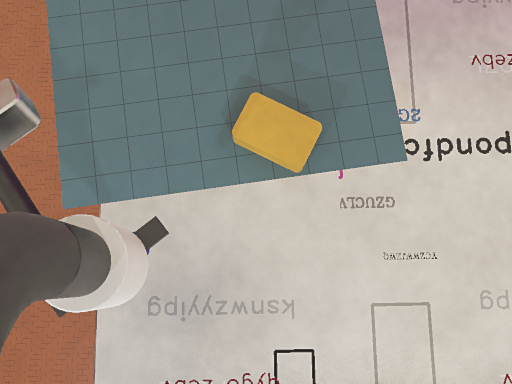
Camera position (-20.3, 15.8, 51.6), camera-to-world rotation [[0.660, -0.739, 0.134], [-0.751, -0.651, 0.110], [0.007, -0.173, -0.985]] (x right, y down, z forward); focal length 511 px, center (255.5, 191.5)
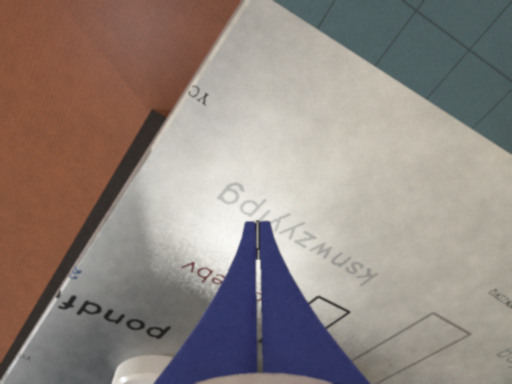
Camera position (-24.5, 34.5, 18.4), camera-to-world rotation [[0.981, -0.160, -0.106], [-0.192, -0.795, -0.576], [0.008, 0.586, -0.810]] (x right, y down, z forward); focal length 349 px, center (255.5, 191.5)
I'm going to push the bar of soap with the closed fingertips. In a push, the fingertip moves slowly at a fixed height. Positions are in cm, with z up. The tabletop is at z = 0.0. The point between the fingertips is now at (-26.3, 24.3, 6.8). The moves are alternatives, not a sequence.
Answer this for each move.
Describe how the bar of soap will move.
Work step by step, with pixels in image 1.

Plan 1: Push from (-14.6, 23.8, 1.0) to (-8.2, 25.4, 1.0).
Center of mass: (276, 132)
Path: (230, 185) to (259, 129)
Looking along the push, its line passes 1.7 cm left of the center of mass.
Pushing on the left turns it clockwise.
Answer: It slides, and turns clockwise by about 30° (seen from above).

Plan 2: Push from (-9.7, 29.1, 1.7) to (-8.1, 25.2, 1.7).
Center of mass: (276, 132)
Path: (223, 114) to (262, 127)
Looking along the push, its line passes 0.1 cm right of the center of mass.
That leaves almost no lever to turn it.
Answer: It slides along with almost no turn.

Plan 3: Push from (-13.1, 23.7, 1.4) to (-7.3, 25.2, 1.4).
Center of mass: (276, 132)
Path: (240, 174) to (267, 122)
Looking along the push, its line passes 1.3 cm left of the center of mass.
Pushing on the left turns it clockwise.
Answer: It slides, and turns clockwise by about 35° (seen from above).

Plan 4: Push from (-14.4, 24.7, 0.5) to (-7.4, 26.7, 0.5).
Center of mass: (276, 132)
Path: (225, 179) to (255, 117)
Looking along the push, its line passes 2.7 cm left of the center of mass.
Pushing on the left turns it clockwise.
Answer: It slides, and turns clockwise by about 40° (seen from above).

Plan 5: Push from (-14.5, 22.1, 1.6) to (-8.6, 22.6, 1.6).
Center of mass: (276, 132)
Path: (243, 194) to (278, 148)
Looking along the push, its line passes 1.2 cm right of the center of mass.
Pushing on the right turns it counterclockwise.
Answer: It slides, and turns counterclockwise by about 15° (seen from above).

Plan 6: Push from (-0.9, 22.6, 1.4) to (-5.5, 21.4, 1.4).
Center of mass: (276, 132)
Path: (327, 94) to (307, 134)
Looking along the push, its line passes 2.9 cm left of the center of mass.
Pushing on the left turns it clockwise.
Answer: It slides, and turns clockwise by about 20° (seen from above).

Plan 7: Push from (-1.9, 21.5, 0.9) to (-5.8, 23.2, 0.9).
Center of mass: (276, 132)
Path: (328, 110) to (291, 126)
The line of the push goes through the center of mass.
The fingertip meets that side 39° from head-on, so it slides along it, and the force ends up left of the center of mass.
That turns it clockwise.
Answer: It slides, and turns clockwise by about 15° (seen from above).

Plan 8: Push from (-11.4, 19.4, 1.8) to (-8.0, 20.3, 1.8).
Center of mass: (276, 132)
Path: (284, 188) to (299, 157)
Looking along the push, its line passes 3.3 cm right of the center of mass.
Pushing on the right turns it counterclockwise.
Answer: It slides, and turns counterclockwise by about 15° (seen from above).
